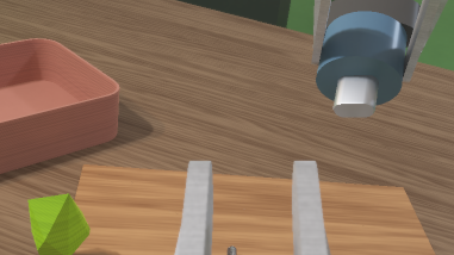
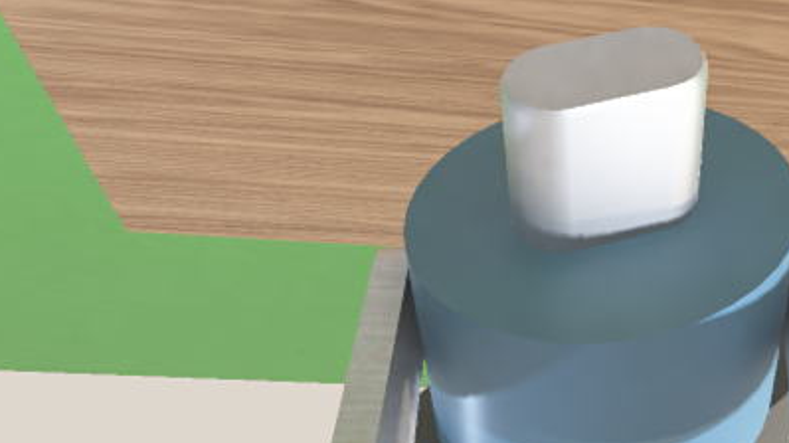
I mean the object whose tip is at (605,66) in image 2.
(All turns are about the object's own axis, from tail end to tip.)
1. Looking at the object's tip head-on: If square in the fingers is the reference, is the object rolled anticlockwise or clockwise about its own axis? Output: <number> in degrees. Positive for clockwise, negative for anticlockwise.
-18

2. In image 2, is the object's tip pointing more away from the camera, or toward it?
Toward

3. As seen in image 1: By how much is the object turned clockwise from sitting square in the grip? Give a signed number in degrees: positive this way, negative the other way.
-18
